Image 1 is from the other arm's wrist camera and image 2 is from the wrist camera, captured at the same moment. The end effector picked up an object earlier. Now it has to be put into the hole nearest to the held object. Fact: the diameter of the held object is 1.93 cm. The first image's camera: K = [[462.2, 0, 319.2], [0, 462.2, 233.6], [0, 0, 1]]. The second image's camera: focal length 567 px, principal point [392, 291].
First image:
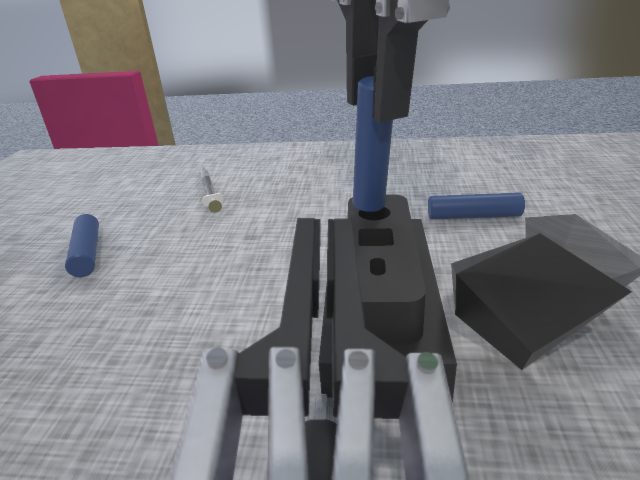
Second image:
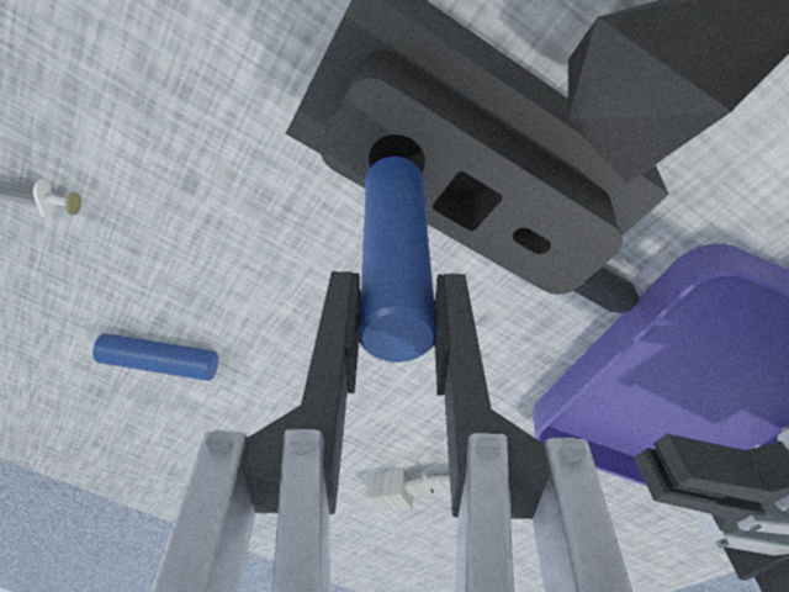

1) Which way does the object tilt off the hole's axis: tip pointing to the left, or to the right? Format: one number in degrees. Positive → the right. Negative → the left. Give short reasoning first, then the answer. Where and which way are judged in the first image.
Tip at [368, 204]
50 mm back along its center line: [374, 125]
If it were straight, that would be at [367, 121]
The difference has a component of 6.8 px to the right
At about 1.87 px/mm, that's 6.8 / 1.87 = 3.6 mm
Its rear end leans asin(3.6 / 50) = 4° that way, so its tip points to the left
Final answer: -4
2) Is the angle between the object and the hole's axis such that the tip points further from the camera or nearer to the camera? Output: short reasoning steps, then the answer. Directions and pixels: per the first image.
Tip at [368, 204]
50 mm back along its center line: [374, 125]
If it were straight, that would be at [367, 121]
The difference has a component of 3.0 px nearer to the camera
At about 0.55 px/mm, that's 3.0 / 0.55 = 5.5 mm
Its rear end leans asin(5.5 / 50) = 6° that way, so its tip points further from the camera
Final answer: Further
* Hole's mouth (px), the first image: [374, 212]
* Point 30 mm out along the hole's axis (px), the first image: [373, 166]
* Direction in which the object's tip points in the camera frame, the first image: [0.00, 0.80, 0.60]
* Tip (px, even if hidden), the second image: [394, 181]
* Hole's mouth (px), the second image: [396, 160]
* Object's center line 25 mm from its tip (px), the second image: [395, 223]
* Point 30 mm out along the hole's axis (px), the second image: [385, 209]
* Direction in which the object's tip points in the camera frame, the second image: [-0.01, -0.66, 0.75]
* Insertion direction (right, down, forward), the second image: [0.12, -0.66, 0.74]
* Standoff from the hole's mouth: 6.8 mm
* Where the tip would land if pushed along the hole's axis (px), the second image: [396, 170]
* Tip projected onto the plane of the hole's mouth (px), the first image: [368, 214]
